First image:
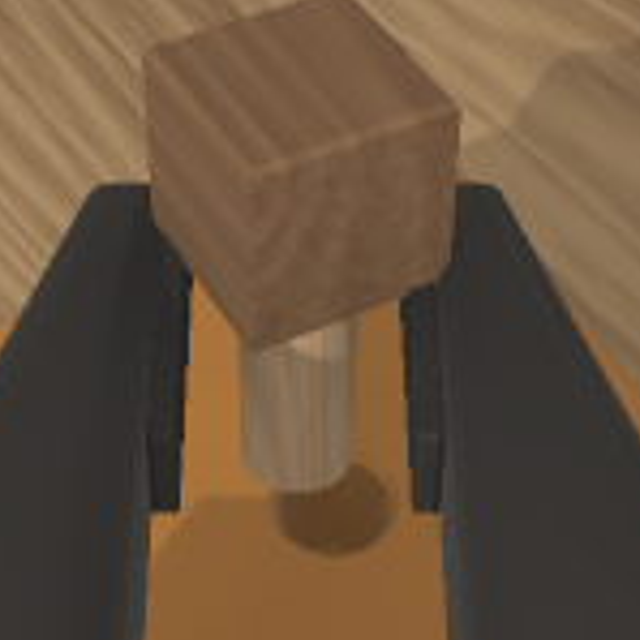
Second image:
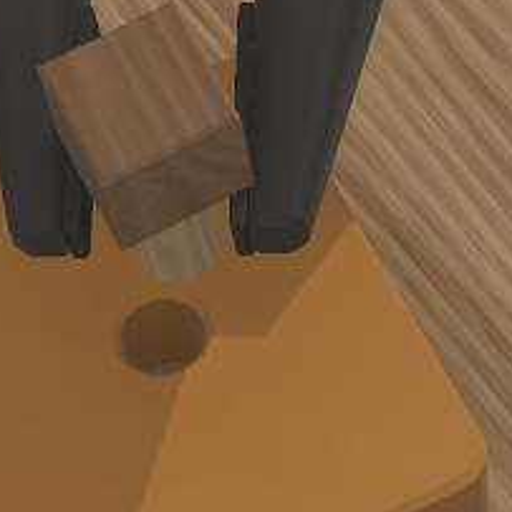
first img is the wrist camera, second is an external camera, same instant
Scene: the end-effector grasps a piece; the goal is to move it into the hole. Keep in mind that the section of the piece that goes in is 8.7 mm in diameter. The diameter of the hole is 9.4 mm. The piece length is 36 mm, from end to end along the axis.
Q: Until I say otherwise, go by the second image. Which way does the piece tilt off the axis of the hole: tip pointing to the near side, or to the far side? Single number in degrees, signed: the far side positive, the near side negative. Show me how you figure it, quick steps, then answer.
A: Tip at (179, 245)
30 mm back along its center line: (144, 117)
If it were straight, that would be at (152, 86)
The difference has a component of 27.4 px to the near side
At about 8.27 px/mm, that's 27.4 / 8.27 = 3.3 mm
Its tail end leans asin(3.3 / 30) = 6° that way, so its tip points to the far side
So: 6
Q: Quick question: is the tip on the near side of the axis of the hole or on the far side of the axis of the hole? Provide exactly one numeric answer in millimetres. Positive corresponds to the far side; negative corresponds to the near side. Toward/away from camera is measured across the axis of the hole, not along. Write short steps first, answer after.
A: The second image: tip at (179, 245), hole at (162, 332)
The first image: tip at (297, 449), hole at (334, 501)
Let g be the gap along the axis, d the offset away from the second image's camera, and s the offset to the right in the second image
s ≈ 3.5 mm
In the second image it looks 8.7 mm out along the axis: 0.52 g + 0.86 d - 0.01 s = 8.7
In the first image it looks 3.9 mm out along the axis: 0.56 g - 0.81 d - 0.18 s = 3.9
Solving: g = 12.2 mm, d = 2.8 mm
So: 2.8
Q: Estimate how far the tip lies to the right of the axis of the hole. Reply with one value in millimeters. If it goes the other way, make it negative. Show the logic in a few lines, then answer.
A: Tip at (179, 245), hole at (162, 332)
Gap along the axis ≈ 12.2 mm
Pushed straight in, it lands at (189, 305)
Its miss has a component of 32.0 px right
Scale that way ≈ 9.25 px/mm
Offset = 32.0 / 9.25 = 3.5 mm
So: 3.5
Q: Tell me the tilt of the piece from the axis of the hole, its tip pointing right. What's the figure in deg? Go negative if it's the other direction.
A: 2
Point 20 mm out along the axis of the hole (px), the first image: (333, 350)
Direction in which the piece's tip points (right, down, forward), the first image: [0.00, 0.74, 0.67]
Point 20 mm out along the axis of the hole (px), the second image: (144, 234)
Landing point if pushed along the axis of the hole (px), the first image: (300, 537)
